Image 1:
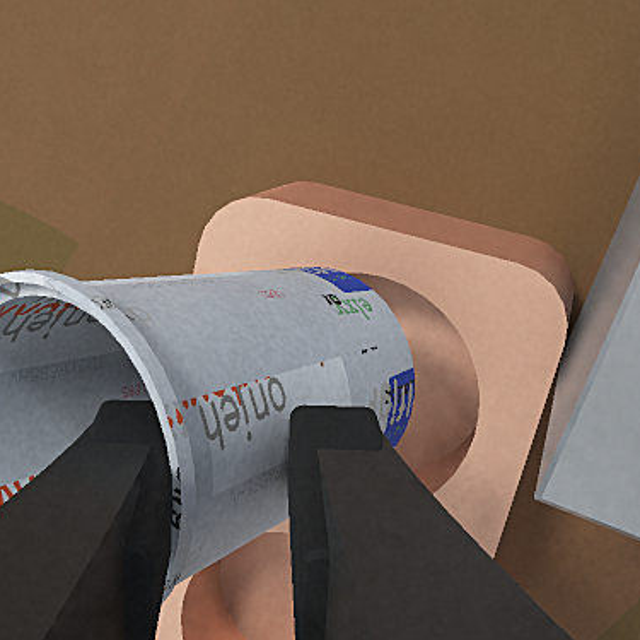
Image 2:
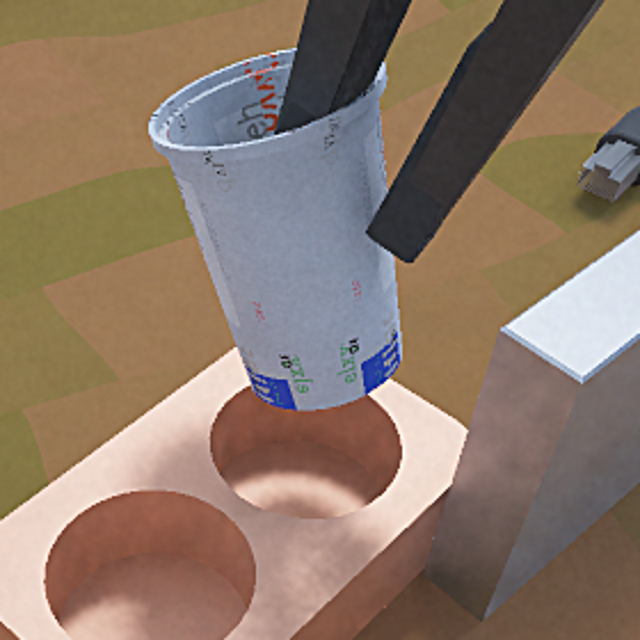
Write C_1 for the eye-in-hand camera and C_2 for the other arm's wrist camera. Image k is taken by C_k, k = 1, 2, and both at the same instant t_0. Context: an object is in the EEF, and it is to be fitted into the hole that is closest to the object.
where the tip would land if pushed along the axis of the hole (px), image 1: (343, 350)
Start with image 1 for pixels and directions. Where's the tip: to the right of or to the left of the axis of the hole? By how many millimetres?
left, 1 mm
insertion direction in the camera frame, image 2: [-0.01, 0.60, 0.80]
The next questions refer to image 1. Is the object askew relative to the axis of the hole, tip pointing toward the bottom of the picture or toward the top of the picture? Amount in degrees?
down, 2°
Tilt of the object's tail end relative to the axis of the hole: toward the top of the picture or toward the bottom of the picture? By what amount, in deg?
up, 2°
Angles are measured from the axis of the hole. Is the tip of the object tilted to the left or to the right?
The tip is tilted to the right.
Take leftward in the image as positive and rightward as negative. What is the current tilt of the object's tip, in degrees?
-20°
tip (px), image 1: (319, 374)
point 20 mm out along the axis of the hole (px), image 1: (317, 438)
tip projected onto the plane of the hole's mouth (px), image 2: (317, 416)
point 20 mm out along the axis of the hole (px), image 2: (315, 369)
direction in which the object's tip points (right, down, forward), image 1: [0.63, -0.22, 0.75]
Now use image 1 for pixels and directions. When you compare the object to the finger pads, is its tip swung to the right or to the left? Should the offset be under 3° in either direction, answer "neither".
right
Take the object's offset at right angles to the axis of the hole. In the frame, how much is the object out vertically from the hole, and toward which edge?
7 mm, toward the top edge
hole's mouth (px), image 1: (350, 398)
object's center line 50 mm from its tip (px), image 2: (265, 101)
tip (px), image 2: (324, 363)
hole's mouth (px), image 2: (305, 442)
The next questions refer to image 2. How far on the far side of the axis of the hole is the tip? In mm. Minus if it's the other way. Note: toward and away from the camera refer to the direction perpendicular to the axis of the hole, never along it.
+7
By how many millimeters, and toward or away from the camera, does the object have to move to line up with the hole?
7 mm toward the camera.
